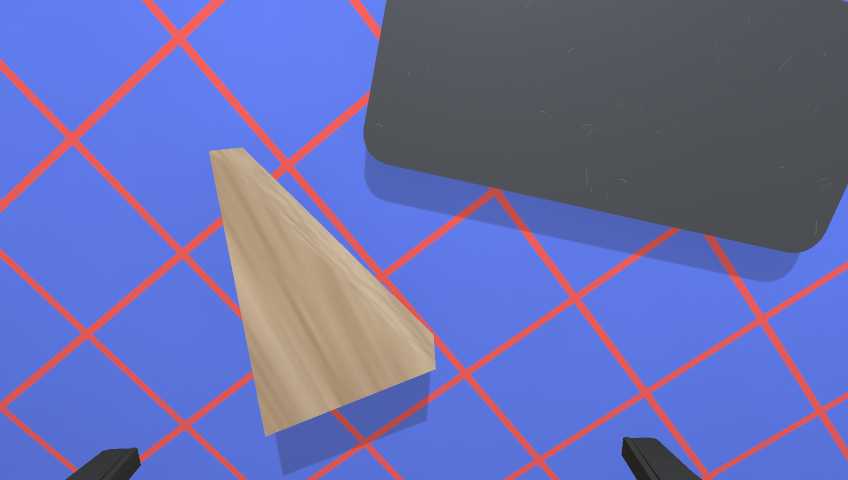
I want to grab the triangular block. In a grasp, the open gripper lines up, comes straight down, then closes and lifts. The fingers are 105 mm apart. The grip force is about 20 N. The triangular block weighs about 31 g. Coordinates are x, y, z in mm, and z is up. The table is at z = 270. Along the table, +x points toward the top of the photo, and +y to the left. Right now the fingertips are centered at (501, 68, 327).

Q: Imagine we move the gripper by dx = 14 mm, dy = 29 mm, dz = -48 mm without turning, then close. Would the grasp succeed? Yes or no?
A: Yes
